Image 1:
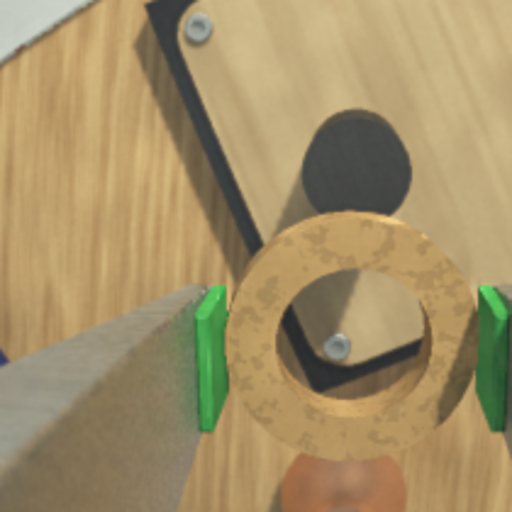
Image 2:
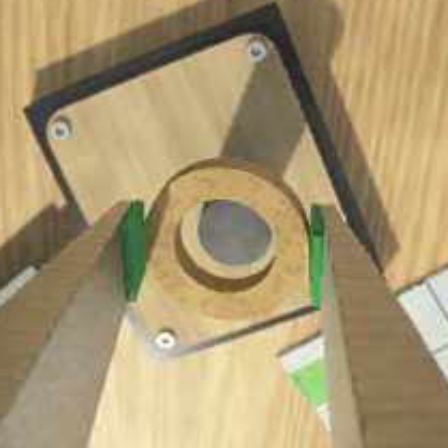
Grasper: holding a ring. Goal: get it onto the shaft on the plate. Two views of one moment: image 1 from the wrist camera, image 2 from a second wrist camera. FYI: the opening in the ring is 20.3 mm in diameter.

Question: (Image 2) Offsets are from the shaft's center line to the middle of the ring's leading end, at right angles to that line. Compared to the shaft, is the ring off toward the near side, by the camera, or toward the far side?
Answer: Toward the near side, 16.6 mm.
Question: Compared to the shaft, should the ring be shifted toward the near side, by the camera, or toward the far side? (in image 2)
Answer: Toward the far side, 16.6 mm.
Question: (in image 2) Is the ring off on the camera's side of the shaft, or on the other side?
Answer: the camera's side
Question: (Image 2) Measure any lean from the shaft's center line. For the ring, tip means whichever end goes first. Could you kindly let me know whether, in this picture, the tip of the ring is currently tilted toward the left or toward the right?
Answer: The tip is tilted toward the right.
